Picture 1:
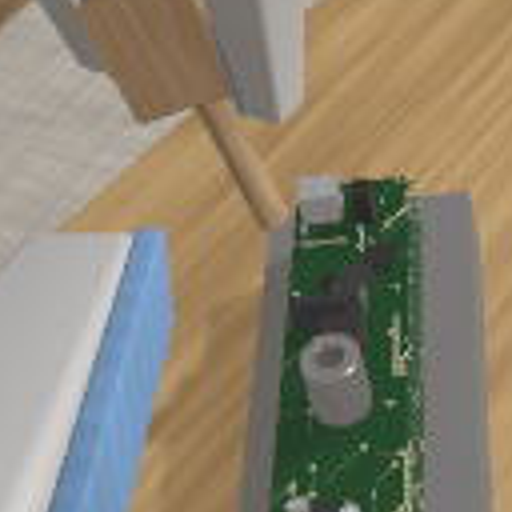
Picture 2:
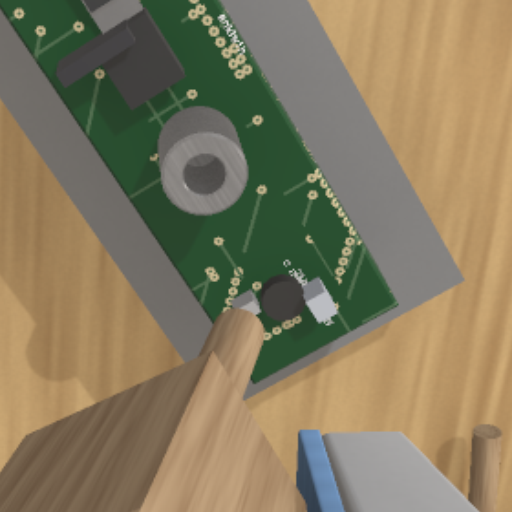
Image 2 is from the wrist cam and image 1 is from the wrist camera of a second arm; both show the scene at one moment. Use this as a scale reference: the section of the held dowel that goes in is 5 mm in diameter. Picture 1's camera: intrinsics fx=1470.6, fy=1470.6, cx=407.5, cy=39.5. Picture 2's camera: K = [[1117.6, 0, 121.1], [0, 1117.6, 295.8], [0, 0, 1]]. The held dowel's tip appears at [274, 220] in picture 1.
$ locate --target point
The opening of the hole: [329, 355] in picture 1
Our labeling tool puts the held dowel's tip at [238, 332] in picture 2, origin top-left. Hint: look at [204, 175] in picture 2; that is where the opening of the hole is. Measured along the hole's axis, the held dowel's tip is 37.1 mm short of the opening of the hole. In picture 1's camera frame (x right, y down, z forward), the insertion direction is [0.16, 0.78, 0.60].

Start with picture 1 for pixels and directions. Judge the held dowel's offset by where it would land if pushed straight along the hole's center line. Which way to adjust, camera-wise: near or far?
Far.
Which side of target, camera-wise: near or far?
Near.
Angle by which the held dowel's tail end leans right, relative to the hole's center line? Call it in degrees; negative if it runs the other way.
-9
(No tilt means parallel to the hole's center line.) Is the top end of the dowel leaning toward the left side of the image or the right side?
Left side
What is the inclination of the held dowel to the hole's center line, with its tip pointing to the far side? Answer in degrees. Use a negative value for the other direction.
-12
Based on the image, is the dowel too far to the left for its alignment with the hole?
Yes
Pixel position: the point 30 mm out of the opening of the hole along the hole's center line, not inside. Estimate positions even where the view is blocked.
[292, 235]
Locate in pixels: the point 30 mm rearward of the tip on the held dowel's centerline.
[192, 65]
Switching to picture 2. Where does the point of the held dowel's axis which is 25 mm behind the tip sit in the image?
[181, 467]
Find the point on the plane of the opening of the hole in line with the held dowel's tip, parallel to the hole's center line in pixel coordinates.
[210, 201]
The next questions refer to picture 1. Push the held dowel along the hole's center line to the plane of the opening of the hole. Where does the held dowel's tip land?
[321, 371]
